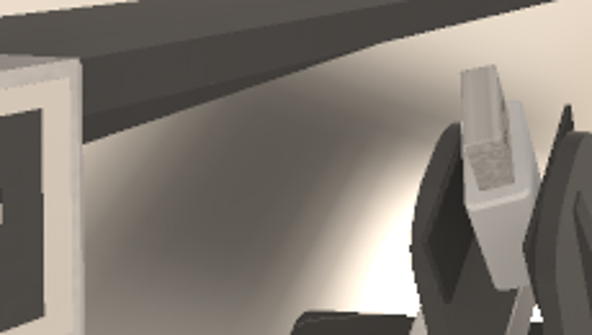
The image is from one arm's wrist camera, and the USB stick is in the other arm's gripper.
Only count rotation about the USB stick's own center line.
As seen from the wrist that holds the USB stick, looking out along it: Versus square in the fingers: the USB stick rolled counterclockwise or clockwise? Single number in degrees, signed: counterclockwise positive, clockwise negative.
-20
